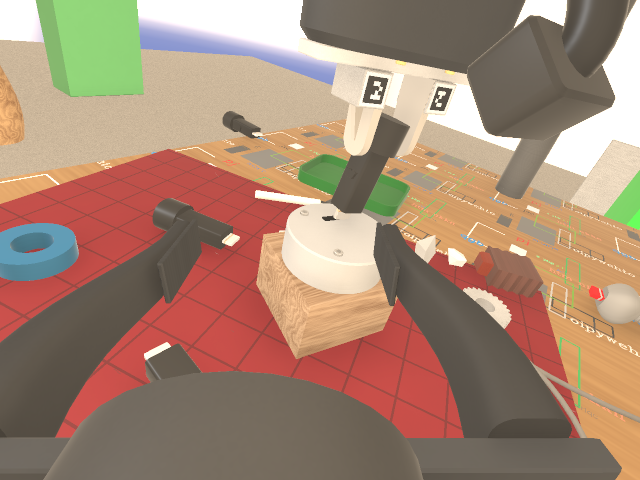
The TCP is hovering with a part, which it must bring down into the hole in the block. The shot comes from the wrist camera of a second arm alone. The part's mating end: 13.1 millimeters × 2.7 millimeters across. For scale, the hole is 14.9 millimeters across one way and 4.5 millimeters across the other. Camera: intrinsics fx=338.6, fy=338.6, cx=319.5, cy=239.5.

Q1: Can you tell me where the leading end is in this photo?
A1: (340, 218)

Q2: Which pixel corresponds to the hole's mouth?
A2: (332, 218)

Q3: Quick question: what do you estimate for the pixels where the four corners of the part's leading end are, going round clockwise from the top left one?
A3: (333, 217), (346, 217), (348, 219), (335, 219)

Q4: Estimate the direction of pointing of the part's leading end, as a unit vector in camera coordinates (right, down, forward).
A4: [-0.37, 0.81, 0.45]

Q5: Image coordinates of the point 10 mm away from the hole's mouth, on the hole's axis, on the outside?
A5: (336, 204)

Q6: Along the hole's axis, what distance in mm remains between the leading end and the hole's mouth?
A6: 1 mm

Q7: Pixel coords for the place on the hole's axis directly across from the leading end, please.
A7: (333, 216)

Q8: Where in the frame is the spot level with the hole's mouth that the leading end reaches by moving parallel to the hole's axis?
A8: (340, 219)

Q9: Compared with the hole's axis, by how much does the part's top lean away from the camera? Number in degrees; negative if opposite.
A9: 6

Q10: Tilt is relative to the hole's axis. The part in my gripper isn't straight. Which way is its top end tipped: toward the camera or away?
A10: Away from the camera.

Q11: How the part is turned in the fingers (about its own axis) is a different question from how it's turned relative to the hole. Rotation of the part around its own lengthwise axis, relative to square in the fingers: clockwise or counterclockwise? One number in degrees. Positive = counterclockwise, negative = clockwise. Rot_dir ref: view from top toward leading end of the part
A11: 7

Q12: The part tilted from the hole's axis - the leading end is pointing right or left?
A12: Left

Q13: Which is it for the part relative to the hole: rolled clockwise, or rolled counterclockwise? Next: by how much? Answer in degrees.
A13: Counterclockwise, 7°
